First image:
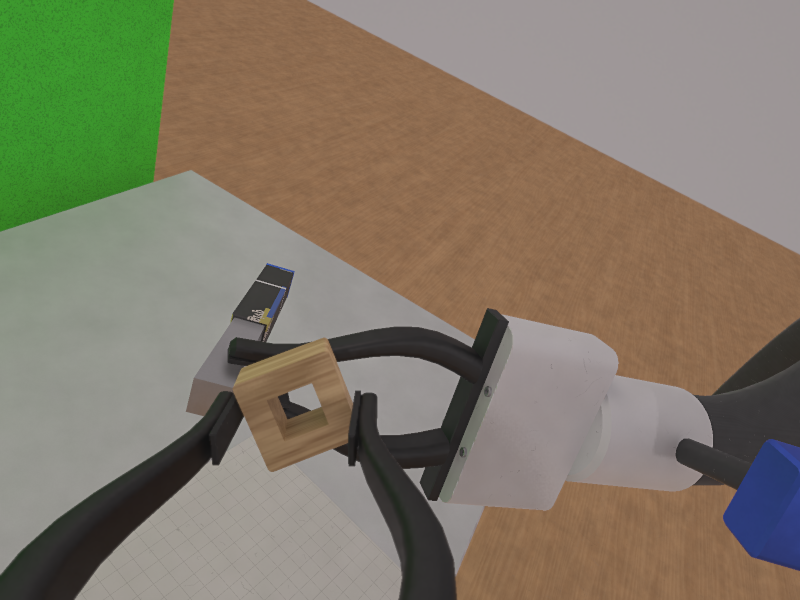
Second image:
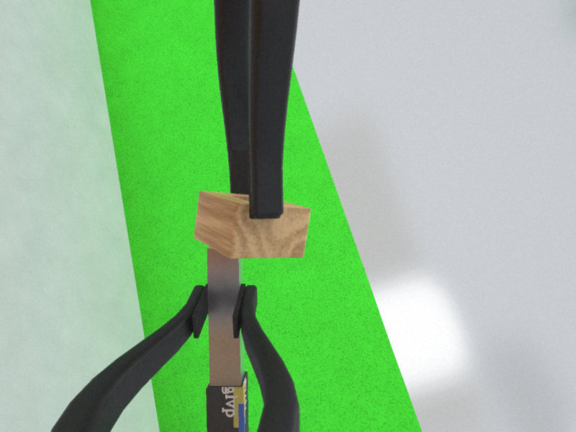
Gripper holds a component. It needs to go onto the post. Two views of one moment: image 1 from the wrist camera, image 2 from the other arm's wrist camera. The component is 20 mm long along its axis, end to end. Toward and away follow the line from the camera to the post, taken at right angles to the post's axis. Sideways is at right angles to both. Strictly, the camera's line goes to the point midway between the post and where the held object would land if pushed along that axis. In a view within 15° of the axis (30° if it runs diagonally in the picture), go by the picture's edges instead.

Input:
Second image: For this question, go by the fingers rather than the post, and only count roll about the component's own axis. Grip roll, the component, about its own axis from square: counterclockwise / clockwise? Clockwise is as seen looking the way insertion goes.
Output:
Counterclockwise
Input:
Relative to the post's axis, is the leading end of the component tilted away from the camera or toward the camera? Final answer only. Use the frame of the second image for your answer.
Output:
Away
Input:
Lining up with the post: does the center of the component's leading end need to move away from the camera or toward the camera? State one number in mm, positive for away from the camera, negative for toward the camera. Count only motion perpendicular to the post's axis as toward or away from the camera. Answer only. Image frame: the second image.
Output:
33.7
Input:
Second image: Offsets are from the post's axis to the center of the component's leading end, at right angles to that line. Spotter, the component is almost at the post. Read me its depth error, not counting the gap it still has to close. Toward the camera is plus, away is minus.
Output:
+33.7 mm
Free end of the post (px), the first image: (209, 399)
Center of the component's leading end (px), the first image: (300, 393)
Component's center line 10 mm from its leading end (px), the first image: (299, 402)
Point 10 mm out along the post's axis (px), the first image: (202, 413)
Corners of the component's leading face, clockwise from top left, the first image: (238, 368), (326, 336), (358, 416), (273, 448)
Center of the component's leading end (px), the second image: (247, 247)
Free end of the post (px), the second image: (225, 246)
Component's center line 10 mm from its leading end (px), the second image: (251, 223)
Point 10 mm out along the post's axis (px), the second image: (225, 225)
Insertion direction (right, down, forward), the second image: [0.01, 1.00, 0.07]
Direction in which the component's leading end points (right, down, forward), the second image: [-0.15, 0.98, 0.12]
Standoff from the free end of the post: 4.0 mm
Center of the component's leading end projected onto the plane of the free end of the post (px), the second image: (247, 256)
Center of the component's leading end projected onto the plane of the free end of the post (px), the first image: (301, 388)
